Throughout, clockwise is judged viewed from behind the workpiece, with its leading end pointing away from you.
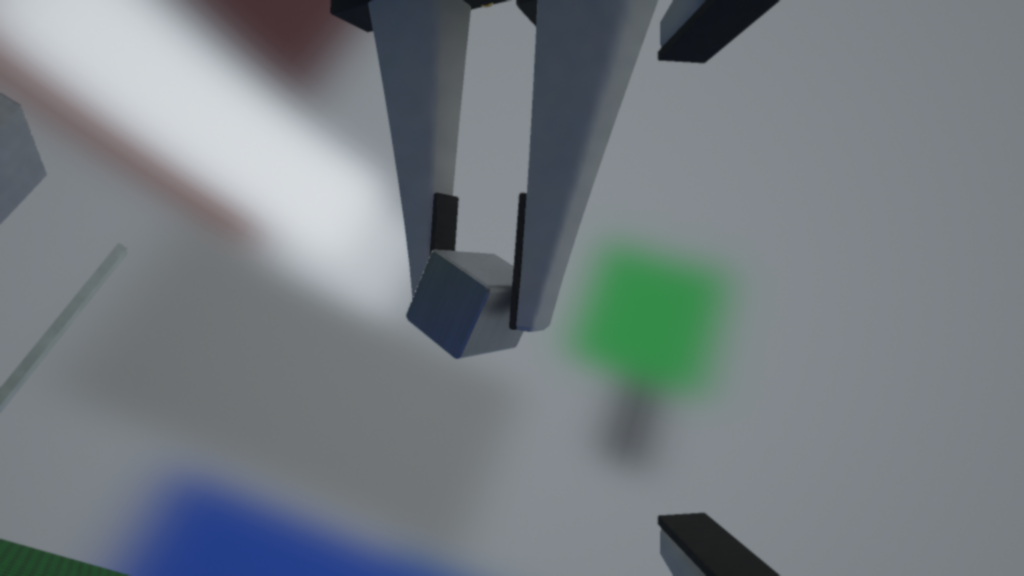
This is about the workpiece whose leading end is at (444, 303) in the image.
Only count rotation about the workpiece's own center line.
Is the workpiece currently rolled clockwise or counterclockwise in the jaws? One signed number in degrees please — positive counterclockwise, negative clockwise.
23.9
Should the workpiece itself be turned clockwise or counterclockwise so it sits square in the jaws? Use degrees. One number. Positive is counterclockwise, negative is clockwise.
-23.9
